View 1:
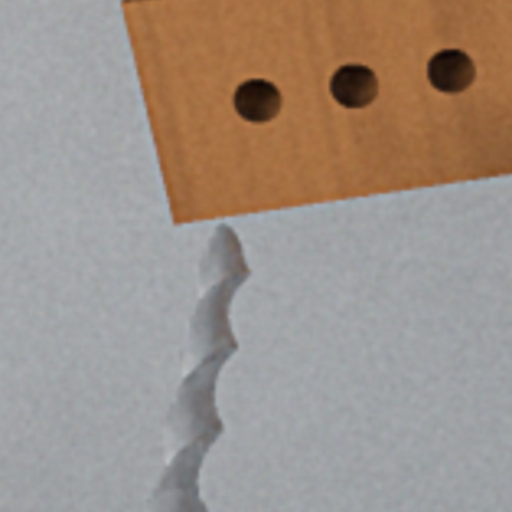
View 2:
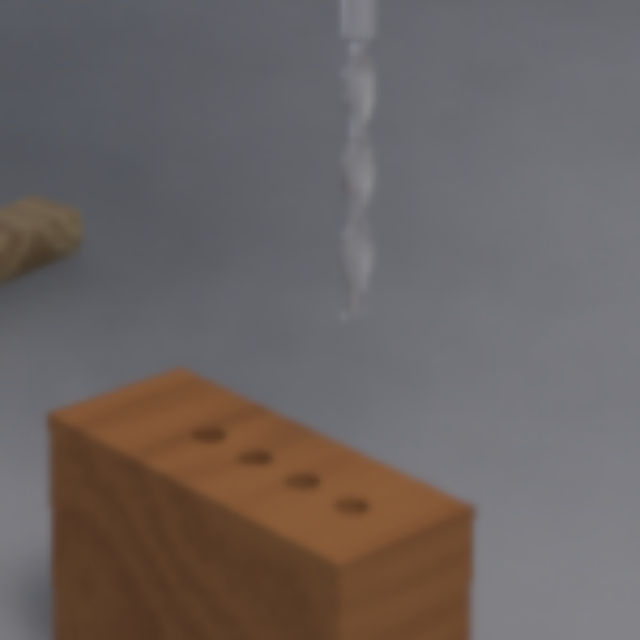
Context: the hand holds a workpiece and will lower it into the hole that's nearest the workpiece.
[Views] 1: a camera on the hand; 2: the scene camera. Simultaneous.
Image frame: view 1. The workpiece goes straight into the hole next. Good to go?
Yes. It's lined up and straight, so push it straight in.
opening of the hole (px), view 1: (257, 100)
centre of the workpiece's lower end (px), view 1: (229, 245)
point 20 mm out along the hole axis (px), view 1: (233, 225)
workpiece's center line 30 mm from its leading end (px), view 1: (179, 505)
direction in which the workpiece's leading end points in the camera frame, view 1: [0.00, -0.34, 0.94]
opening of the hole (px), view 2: (351, 505)
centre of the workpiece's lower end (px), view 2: (354, 314)
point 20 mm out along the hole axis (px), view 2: (354, 338)
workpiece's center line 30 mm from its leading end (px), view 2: (359, 44)
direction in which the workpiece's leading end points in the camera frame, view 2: [-0.02, 0.94, 0.35]
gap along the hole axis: 23 mm
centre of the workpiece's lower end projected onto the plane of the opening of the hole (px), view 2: (351, 505)
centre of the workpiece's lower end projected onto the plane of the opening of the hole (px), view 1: (257, 100)
